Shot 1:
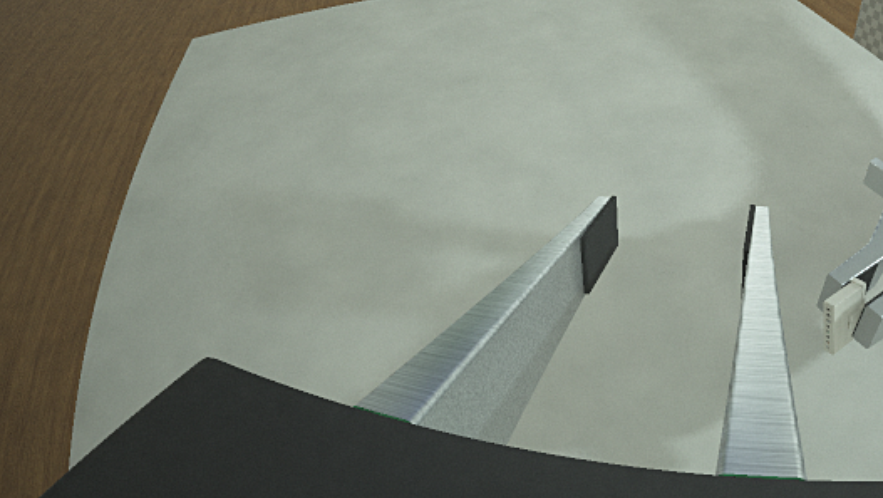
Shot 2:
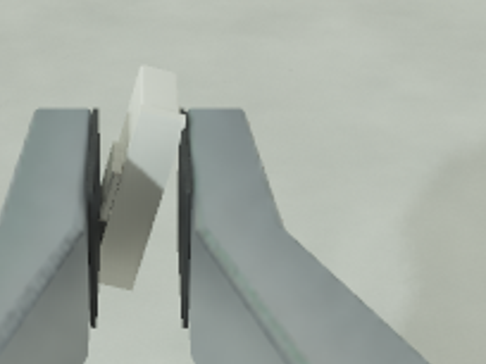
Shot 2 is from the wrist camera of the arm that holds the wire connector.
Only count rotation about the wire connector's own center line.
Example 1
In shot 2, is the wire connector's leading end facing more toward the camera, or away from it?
Away
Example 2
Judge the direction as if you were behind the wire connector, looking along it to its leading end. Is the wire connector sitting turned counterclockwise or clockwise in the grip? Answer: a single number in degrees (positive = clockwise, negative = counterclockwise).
15
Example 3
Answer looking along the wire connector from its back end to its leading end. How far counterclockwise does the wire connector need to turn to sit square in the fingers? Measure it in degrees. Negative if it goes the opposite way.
15
